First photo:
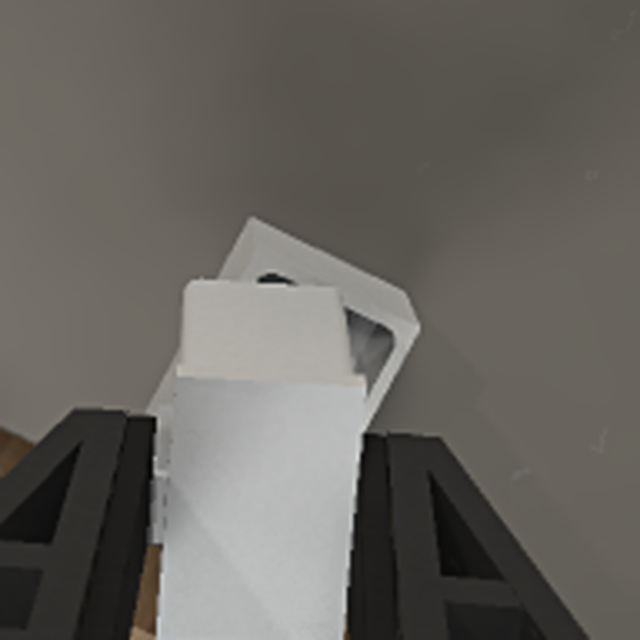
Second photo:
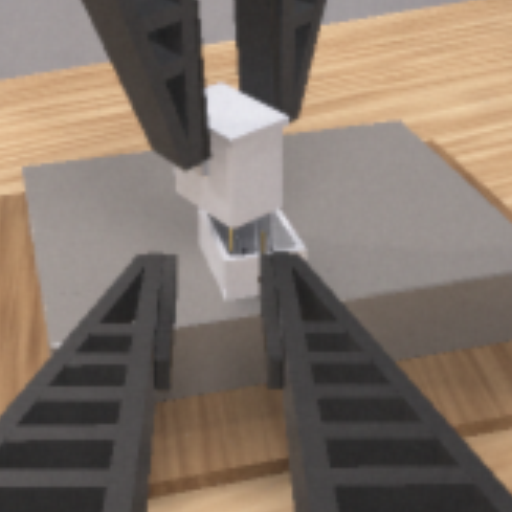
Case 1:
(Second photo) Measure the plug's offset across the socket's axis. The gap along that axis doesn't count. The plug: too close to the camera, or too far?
Too far

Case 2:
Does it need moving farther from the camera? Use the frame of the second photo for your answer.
No.

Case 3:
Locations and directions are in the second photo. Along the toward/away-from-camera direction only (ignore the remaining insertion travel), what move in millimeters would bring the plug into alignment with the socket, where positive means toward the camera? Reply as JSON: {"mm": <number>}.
{"mm": 1.0}

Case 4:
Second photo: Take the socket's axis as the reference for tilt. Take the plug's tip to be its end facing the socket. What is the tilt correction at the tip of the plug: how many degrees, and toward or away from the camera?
4° toward the camera

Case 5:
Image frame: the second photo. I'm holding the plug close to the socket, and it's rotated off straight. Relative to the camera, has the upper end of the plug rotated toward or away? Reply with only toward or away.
toward

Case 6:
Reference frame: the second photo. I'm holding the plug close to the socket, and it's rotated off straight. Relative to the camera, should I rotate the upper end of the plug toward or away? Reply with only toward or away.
away

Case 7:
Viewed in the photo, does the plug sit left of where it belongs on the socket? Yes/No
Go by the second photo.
Yes

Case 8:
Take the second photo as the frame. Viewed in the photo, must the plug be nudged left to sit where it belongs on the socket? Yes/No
No

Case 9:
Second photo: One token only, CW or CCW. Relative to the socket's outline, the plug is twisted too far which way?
CCW

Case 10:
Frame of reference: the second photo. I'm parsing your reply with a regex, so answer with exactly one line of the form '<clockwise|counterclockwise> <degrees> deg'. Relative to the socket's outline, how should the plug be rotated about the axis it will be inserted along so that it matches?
clockwise 24 deg

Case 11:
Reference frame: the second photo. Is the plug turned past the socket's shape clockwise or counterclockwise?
counterclockwise
